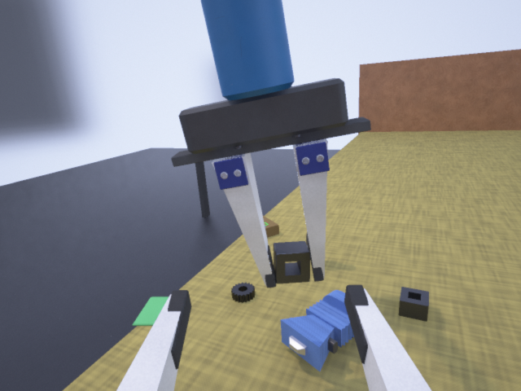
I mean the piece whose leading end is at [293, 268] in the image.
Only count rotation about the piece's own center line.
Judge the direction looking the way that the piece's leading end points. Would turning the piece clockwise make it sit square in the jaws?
yes
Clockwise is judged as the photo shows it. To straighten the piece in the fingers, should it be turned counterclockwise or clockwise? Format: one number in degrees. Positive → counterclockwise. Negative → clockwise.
9.6
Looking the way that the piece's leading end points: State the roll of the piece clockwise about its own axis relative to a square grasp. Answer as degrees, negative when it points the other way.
-9.6
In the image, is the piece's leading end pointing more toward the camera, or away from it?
toward
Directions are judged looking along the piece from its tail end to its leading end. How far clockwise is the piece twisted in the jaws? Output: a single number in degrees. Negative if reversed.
-9.6
